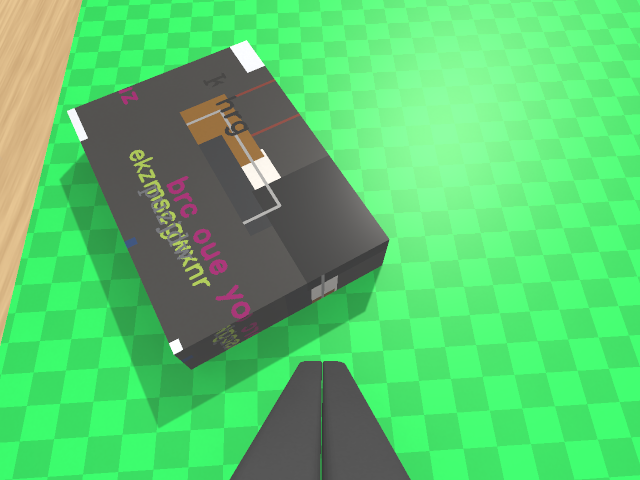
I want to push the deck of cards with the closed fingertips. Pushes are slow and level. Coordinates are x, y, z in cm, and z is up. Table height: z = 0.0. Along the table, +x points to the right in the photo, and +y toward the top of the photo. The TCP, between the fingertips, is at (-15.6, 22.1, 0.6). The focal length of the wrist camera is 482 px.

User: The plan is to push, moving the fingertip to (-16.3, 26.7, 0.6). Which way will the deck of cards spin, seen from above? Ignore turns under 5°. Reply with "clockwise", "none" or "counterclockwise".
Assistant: counterclockwise

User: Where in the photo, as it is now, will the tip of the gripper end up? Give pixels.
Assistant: (300, 218)

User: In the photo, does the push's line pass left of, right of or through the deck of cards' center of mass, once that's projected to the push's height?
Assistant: Right of it

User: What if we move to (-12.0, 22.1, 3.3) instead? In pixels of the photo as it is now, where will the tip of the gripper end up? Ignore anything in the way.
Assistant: (486, 339)

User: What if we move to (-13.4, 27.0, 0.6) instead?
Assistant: (392, 210)
